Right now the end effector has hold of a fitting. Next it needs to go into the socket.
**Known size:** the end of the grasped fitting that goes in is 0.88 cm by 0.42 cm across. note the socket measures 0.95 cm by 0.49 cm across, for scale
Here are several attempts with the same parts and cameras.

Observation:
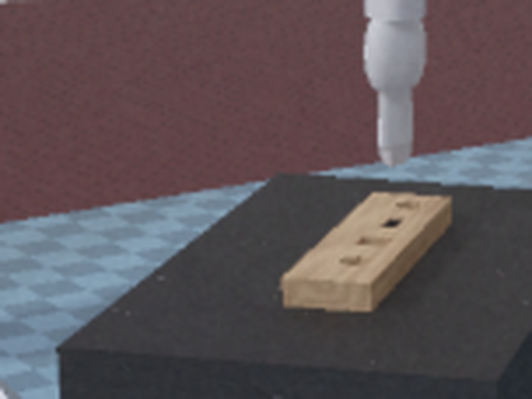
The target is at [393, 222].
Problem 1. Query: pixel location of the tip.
[396, 163]

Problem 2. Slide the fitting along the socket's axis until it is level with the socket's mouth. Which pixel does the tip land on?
[396, 224]

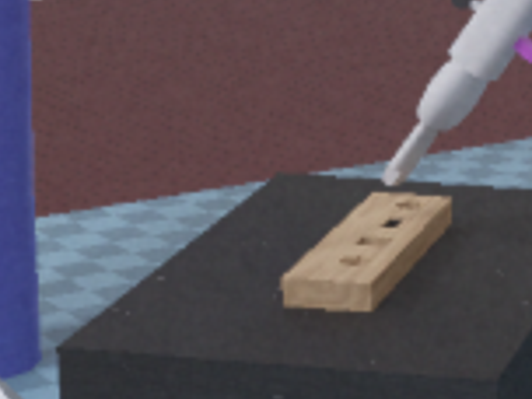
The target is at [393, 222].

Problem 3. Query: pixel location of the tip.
[390, 182]

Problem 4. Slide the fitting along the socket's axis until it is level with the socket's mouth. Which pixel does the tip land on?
[391, 224]

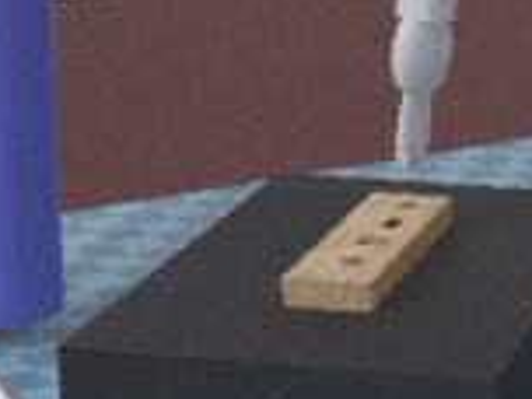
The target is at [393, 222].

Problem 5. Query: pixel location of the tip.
[410, 165]

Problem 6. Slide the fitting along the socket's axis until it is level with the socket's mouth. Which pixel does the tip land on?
[410, 224]

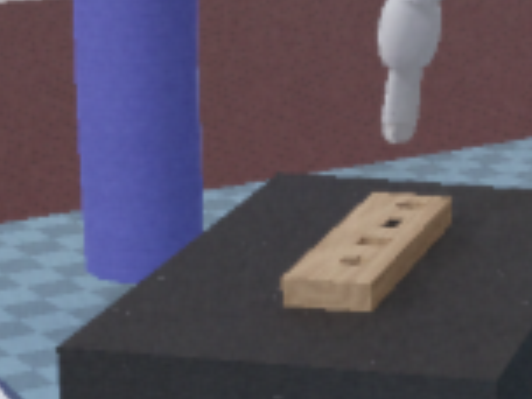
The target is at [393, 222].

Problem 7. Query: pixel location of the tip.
[397, 140]

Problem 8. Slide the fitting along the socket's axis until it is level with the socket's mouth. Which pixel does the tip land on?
[398, 220]

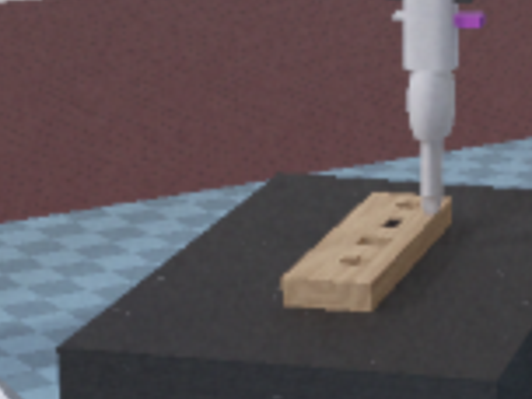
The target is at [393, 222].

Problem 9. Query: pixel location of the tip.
[432, 212]

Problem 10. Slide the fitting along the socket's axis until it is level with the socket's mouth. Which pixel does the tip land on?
[432, 222]

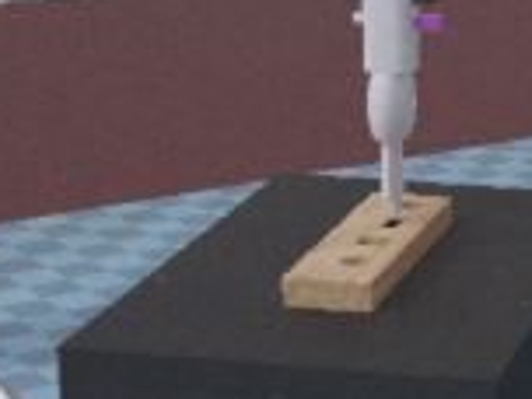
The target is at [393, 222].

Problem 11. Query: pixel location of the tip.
[392, 214]

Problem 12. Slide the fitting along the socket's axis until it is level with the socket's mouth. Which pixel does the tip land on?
[393, 222]

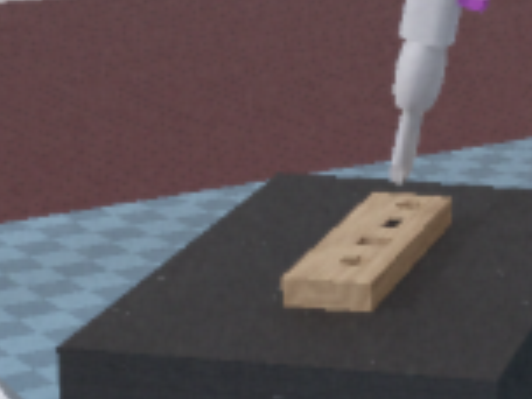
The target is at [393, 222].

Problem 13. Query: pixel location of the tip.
[399, 180]

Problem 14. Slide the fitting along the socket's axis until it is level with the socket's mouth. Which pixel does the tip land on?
[399, 222]
